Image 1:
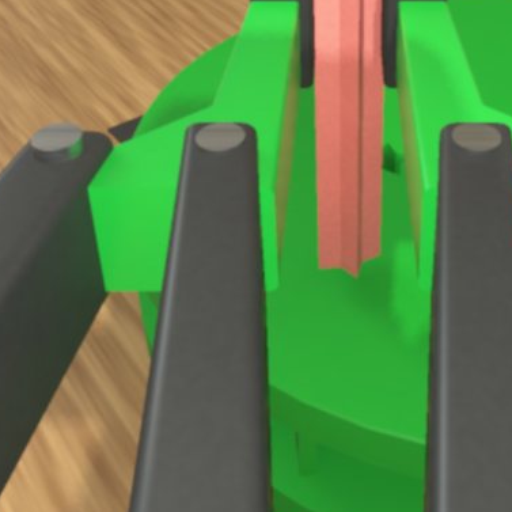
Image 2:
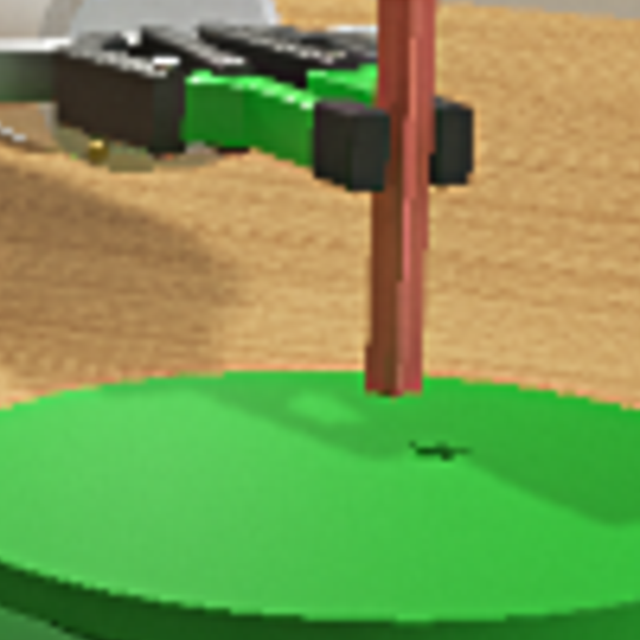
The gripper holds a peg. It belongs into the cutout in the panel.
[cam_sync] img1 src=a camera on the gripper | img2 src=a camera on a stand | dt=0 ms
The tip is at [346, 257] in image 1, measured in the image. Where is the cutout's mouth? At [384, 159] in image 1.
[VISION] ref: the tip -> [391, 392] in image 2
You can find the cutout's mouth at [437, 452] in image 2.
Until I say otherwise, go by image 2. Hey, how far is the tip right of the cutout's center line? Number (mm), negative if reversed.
-9.3
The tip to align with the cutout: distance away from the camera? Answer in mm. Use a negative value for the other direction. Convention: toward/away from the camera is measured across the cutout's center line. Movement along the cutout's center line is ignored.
-32.3
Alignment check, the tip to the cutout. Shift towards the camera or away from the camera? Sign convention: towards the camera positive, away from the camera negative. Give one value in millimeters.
+32.3
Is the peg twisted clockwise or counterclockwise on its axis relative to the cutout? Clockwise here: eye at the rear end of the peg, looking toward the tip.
clockwise
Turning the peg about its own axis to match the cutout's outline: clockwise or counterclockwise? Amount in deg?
9° counterclockwise
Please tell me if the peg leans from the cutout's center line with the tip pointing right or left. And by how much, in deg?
0°
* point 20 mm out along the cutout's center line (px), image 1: [386, 79]
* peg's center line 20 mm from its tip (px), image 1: [346, 164]
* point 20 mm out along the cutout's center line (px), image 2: [442, 347]
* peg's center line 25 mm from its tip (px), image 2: [395, 266]
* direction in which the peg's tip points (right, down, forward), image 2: [-0.04, 0.97, 0.25]
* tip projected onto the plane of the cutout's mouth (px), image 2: [390, 405]
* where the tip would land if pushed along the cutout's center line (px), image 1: [346, 268]
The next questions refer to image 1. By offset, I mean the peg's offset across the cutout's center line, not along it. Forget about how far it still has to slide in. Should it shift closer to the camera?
No
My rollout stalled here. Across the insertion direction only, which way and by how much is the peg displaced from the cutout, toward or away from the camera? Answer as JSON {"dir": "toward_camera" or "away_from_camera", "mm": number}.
{"dir": "toward_camera", "mm": 32.8}
